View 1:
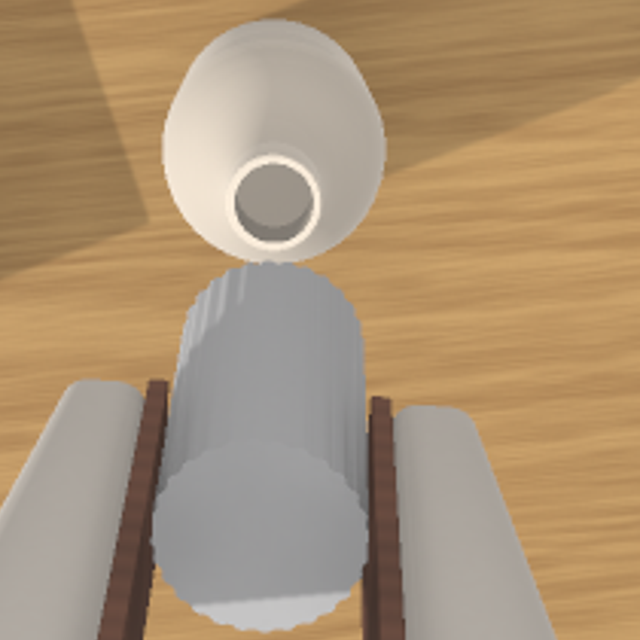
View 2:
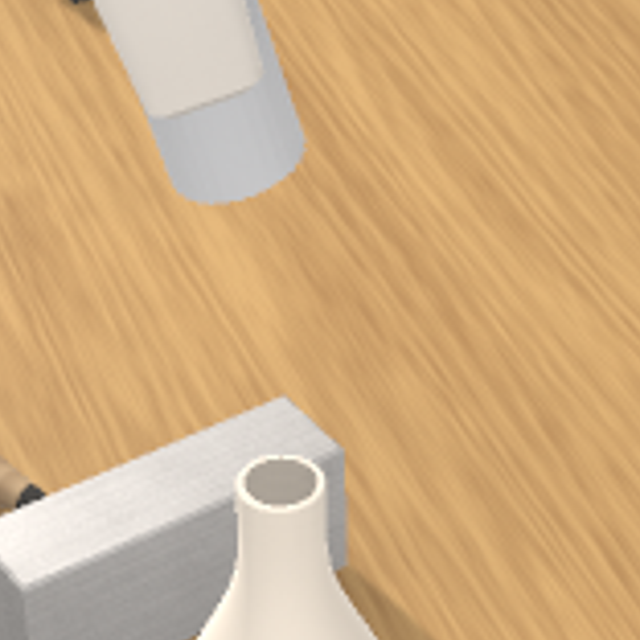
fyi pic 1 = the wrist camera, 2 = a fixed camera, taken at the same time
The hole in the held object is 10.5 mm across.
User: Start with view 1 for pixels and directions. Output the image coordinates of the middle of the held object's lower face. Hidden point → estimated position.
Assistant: (272, 343)
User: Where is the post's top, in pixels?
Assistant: (274, 203)
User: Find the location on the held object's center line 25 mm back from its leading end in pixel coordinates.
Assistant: (259, 536)
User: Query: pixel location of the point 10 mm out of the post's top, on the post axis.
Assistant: (274, 221)
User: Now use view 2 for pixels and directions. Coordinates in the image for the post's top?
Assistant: (280, 482)
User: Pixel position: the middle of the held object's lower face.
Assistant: (238, 160)
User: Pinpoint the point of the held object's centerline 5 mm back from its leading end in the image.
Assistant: (223, 120)
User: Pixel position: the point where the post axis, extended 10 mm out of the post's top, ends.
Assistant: (278, 412)
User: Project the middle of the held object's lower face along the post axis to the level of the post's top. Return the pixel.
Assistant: (250, 486)
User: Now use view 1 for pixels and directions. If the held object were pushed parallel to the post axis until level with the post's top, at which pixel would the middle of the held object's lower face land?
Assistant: (272, 235)
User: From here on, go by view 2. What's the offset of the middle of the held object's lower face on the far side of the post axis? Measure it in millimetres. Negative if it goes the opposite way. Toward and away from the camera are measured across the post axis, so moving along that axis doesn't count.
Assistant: -0.6
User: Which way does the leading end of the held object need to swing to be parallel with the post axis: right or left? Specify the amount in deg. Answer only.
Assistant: left, 14.7°
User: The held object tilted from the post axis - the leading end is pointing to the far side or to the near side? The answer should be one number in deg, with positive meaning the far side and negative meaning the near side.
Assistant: 1.1
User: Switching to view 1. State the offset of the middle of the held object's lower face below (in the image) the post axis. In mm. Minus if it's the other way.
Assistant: 3.4
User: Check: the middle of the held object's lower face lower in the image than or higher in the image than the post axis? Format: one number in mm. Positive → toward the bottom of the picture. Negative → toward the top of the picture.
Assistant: 3.4
